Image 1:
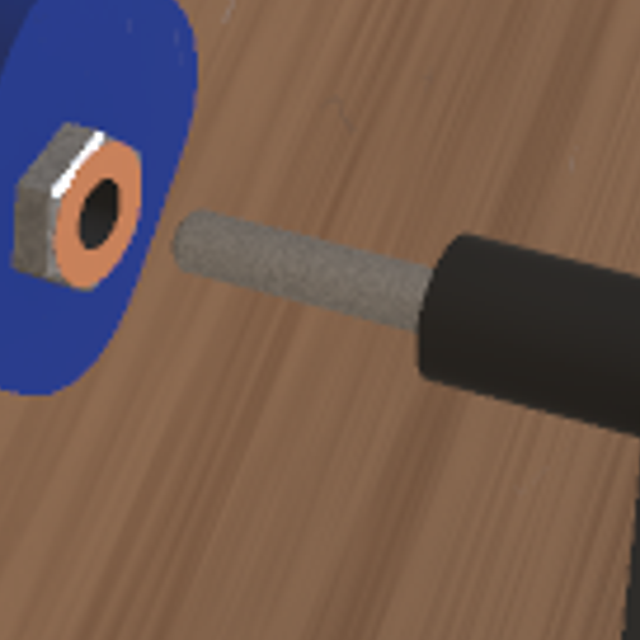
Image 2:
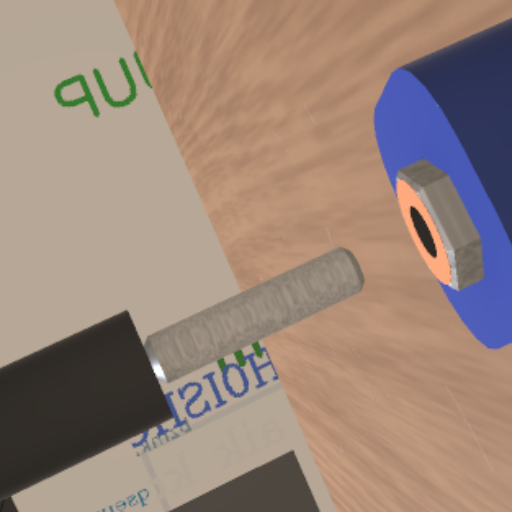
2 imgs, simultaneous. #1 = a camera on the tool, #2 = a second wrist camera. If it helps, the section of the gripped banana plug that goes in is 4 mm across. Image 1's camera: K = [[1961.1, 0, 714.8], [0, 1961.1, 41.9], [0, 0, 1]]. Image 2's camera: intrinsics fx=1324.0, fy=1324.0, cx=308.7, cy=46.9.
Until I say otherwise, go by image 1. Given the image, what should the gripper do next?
It's lined up and straight, so push it straight in.
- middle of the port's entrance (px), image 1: (99, 214)
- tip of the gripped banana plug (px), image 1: (184, 238)
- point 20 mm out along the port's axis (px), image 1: (386, 288)
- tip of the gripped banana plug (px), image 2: (356, 266)
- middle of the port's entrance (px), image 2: (423, 231)
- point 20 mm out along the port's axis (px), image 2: (199, 337)
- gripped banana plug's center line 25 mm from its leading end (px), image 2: (66, 402)
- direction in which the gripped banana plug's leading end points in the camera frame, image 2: [0.90, -0.39, 0.20]
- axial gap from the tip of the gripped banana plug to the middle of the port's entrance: 6.3 mm
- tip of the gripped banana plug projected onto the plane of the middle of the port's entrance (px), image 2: (425, 234)
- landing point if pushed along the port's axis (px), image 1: (96, 215)
